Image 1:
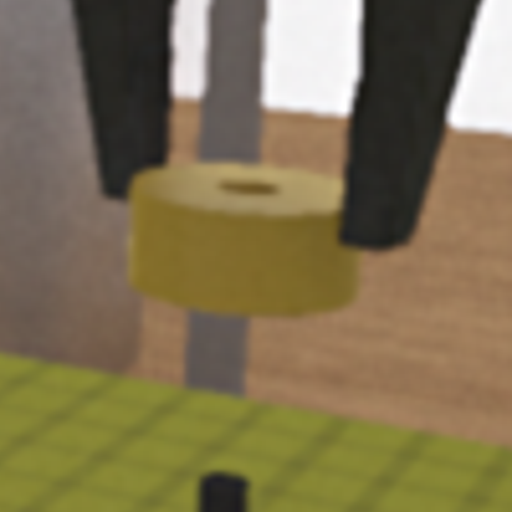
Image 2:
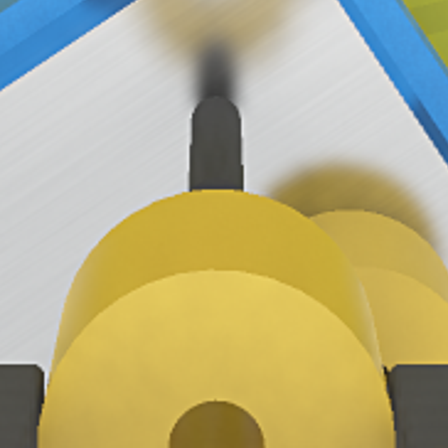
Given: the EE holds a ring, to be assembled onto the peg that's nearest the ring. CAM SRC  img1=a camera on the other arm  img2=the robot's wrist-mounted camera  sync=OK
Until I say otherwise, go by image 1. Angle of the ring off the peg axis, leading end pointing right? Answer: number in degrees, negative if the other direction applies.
0
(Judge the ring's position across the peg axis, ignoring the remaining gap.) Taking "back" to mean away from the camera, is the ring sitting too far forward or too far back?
too far back
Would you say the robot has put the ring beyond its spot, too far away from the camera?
Yes
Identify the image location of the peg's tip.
x=224, y=480
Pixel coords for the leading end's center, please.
x=242, y=285
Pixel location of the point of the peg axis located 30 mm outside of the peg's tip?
x=235, y=305
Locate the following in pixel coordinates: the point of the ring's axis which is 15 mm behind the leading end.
x=248, y=195
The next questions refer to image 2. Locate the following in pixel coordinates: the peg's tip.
x=216, y=206
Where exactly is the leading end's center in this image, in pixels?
x=216, y=346
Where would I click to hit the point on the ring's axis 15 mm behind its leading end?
x=216, y=440
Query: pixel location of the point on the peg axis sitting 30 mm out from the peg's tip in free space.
x=216, y=341
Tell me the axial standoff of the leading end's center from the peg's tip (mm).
33 mm
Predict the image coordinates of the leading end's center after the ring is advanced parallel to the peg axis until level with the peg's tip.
x=216, y=196
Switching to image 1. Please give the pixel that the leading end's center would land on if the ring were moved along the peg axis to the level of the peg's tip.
x=229, y=478
